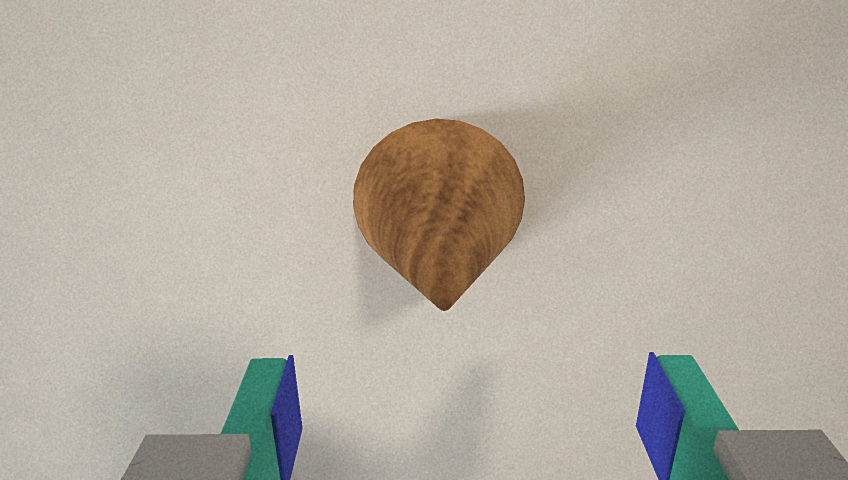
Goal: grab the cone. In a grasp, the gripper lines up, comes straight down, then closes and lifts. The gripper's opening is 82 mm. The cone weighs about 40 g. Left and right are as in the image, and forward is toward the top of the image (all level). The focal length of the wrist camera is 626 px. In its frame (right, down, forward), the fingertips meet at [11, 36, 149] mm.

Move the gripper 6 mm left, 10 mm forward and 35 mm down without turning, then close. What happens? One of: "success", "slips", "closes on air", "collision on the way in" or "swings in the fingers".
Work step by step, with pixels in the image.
Open fingertips: [296, 283] and [588, 280]
Their height above the table: 50 mm
Way in: clear.
The fingers overlap it by 16 mm from their tips.
Width at the pads: 16 mm
Once gripped, the pads press on it about 25° from head-on.
Weight: about 40 g
Center of mass: [440, 224], 0 mm horizontally from the middle of where it's gripped
The pads can hold that.
Answer: success

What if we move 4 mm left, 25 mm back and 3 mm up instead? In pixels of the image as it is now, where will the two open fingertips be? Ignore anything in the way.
[290, 477] and [615, 474]

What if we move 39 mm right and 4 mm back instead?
[461, 404] and [802, 401]

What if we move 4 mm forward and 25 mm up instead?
[273, 463] and [684, 460]

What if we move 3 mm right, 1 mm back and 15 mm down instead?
[318, 357] and [632, 354]

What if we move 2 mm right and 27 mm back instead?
[313, 474] and [631, 471]
